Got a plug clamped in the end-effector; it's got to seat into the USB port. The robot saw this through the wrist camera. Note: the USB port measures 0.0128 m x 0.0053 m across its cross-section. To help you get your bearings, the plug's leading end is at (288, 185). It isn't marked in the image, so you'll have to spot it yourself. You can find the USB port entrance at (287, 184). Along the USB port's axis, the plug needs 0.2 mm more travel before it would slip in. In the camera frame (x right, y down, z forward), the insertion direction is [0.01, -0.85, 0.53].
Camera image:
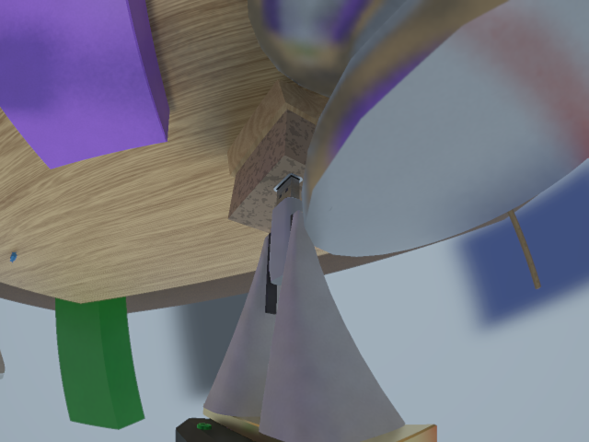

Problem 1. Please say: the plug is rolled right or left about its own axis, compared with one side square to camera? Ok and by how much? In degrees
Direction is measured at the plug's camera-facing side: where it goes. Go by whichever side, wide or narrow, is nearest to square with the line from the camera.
right, 32°

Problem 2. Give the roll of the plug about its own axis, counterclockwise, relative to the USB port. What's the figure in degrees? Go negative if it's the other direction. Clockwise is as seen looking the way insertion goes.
0

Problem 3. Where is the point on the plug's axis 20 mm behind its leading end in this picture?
(287, 222)

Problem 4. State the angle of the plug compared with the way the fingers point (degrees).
1°

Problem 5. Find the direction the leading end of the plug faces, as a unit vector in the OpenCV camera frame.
[0.01, -0.84, 0.54]

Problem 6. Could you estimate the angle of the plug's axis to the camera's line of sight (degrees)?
50°

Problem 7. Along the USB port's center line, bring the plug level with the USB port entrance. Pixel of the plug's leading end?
(288, 184)
